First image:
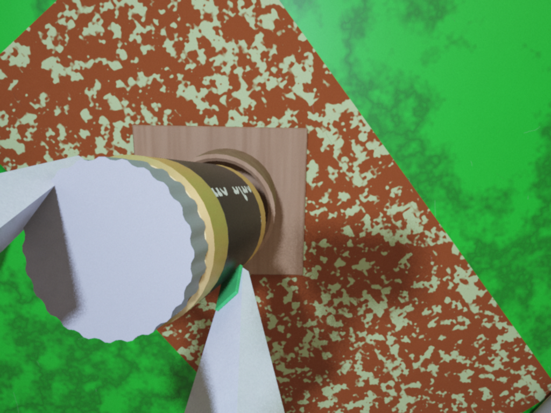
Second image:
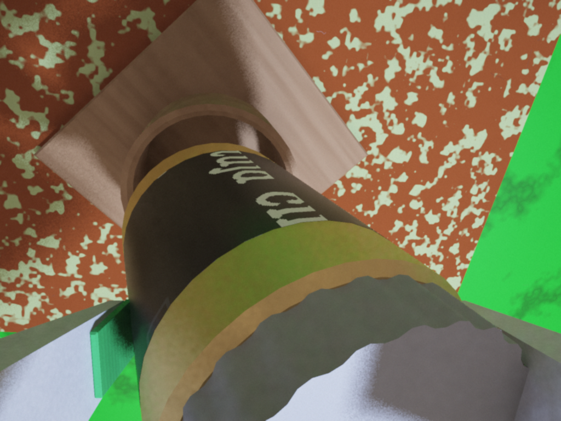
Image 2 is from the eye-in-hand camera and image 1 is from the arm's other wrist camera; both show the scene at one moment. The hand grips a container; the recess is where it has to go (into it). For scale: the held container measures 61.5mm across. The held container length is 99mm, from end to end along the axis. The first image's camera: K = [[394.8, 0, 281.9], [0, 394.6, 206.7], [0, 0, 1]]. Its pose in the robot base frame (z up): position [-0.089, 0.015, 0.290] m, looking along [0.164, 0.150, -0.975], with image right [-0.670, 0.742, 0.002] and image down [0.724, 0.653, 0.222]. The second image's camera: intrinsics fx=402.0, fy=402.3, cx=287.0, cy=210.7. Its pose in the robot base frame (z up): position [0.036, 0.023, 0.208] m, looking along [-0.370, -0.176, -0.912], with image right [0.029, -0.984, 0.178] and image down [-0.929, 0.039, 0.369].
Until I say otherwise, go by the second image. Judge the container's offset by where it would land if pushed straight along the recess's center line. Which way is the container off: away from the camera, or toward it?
away
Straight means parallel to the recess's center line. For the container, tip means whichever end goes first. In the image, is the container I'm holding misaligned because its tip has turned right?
No
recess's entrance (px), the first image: (217, 212)
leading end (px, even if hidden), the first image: (212, 219)
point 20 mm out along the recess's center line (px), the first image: (211, 220)
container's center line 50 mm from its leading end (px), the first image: (173, 231)
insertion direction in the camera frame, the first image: [0.00, -0.22, 0.98]
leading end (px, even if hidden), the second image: (215, 228)
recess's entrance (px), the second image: (213, 194)
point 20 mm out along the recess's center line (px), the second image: (214, 212)
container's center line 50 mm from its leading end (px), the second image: (264, 306)
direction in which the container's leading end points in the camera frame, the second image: [-0.39, -0.35, 0.85]
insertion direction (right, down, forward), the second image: [-0.18, -0.37, 0.91]
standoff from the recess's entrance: 27.3 mm
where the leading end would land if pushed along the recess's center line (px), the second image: (214, 201)
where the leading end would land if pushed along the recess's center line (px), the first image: (219, 208)
